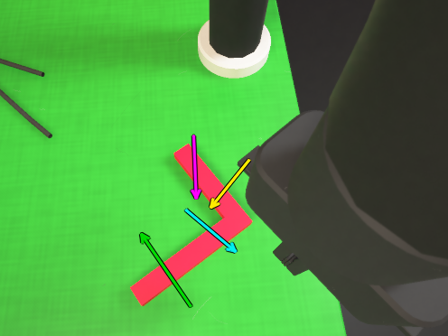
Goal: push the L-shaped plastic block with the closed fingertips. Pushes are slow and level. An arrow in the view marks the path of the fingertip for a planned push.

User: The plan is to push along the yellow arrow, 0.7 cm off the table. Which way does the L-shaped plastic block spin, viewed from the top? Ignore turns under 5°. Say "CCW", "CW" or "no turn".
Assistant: no turn
